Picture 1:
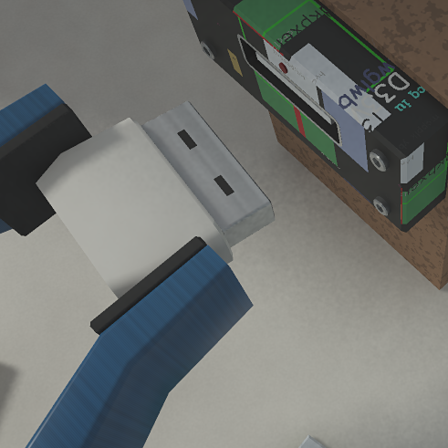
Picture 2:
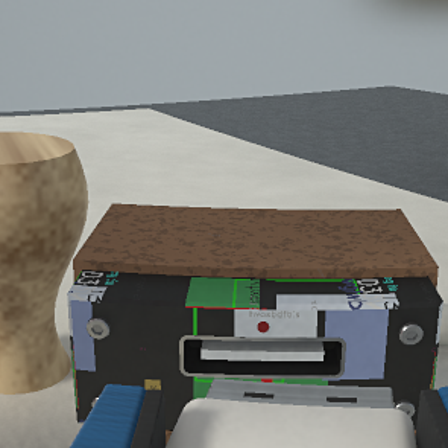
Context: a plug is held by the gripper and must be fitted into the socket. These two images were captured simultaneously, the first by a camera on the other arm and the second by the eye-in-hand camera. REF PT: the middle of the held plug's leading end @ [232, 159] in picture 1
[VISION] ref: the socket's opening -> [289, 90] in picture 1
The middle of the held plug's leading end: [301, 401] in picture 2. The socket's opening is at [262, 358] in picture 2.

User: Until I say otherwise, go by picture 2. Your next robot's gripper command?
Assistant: Swing the plug's rear end 7 degrees right and 4 degrees to the far side, pivoting on its leading end. Move the plug 5.7 mm left and 2.0 mm to the far side. Then guide it straight in.
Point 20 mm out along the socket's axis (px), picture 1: [208, 154]
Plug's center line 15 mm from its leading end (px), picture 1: [157, 202]
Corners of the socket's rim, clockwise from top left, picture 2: [183, 338], [342, 340], [340, 375], [184, 372]
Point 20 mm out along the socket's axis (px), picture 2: [263, 421]
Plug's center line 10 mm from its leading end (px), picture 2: [296, 435]
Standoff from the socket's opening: 18.2 mm
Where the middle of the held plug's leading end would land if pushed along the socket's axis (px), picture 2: [295, 346]
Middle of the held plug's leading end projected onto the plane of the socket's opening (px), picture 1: [307, 99]
